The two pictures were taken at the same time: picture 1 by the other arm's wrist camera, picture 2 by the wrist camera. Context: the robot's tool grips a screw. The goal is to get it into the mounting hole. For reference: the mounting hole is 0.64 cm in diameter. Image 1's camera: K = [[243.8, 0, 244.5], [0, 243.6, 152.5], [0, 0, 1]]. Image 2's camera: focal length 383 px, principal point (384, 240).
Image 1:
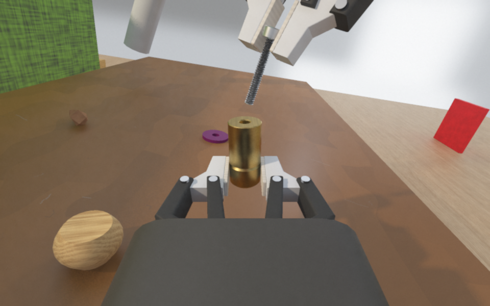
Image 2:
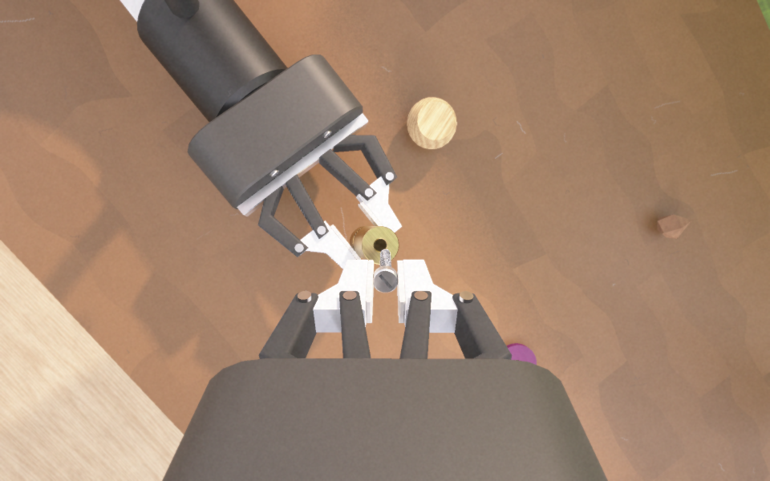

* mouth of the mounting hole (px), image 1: (244, 121)
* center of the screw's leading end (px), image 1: (248, 103)
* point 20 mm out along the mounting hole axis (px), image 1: (244, 85)
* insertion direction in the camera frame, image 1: [0.00, 0.89, 0.46]
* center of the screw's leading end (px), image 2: (385, 253)
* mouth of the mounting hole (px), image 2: (380, 245)
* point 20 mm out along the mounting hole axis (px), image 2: (391, 247)
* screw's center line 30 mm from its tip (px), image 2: (385, 273)
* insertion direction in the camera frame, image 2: [-0.24, -0.04, 0.97]
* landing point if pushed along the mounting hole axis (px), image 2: (380, 252)
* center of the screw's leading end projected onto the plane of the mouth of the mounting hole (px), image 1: (248, 119)
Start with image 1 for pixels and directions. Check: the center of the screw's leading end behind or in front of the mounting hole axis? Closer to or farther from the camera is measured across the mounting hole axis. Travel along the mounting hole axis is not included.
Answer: behind
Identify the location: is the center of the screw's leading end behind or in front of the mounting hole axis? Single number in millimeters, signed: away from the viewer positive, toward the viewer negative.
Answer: +2.9
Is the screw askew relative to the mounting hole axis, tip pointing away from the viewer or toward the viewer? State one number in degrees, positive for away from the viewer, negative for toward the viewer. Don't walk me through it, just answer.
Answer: 0
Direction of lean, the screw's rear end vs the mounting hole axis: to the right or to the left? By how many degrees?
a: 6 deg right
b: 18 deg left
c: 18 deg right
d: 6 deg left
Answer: c
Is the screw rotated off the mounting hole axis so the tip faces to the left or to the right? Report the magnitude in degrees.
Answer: left, 18 deg
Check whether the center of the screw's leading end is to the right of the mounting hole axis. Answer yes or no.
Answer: yes
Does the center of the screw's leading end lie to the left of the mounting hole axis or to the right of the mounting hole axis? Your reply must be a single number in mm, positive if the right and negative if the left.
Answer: +2.2
